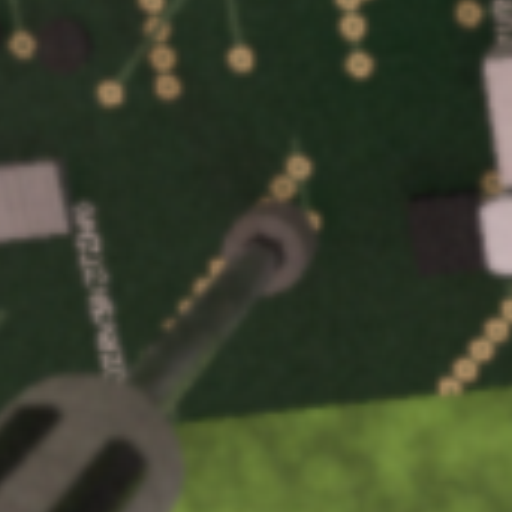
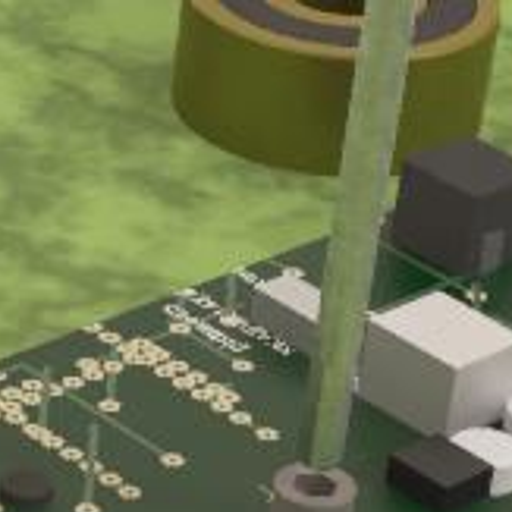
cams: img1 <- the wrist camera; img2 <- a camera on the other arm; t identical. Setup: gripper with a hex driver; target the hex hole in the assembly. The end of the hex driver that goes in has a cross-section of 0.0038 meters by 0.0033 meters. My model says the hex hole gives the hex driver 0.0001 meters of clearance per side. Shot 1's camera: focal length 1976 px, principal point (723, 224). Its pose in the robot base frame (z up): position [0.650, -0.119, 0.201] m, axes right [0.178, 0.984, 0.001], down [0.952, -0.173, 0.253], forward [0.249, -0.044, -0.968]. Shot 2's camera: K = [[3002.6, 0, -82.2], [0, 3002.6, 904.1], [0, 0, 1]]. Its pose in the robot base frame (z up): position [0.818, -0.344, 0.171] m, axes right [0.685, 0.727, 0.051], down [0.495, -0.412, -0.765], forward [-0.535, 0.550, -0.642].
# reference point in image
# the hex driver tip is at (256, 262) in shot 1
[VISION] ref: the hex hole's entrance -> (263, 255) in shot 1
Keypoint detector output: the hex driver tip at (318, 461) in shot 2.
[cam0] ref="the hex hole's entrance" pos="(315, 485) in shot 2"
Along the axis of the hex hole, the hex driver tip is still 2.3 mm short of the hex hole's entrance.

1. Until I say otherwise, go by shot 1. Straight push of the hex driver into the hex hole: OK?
Not yet. Roll the hex driver 11 deg anticlockwise, as seen from its rear end. Then slide it straight in.
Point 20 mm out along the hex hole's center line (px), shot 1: (204, 325)
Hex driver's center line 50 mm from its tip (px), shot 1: (68, 488)
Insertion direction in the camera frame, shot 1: [0.00, -0.25, 0.97]
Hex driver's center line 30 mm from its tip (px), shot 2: (371, 127)
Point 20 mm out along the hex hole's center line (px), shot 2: (349, 271)
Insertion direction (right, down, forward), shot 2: [-0.05, 0.77, 0.64]
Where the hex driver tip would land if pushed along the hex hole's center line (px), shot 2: (314, 485)
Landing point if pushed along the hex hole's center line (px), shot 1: (262, 255)
